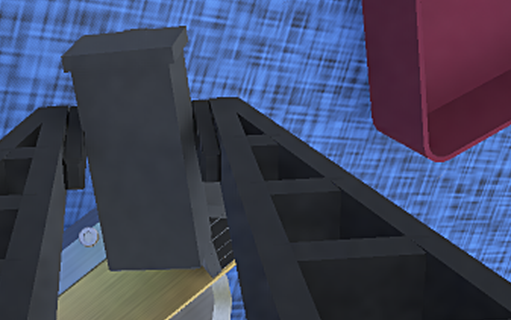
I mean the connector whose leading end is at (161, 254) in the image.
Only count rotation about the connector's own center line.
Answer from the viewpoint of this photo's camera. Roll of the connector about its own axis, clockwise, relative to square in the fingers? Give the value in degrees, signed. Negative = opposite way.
15
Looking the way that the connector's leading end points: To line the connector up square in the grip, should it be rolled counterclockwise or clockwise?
Counterclockwise
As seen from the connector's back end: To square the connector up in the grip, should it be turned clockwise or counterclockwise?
Counterclockwise
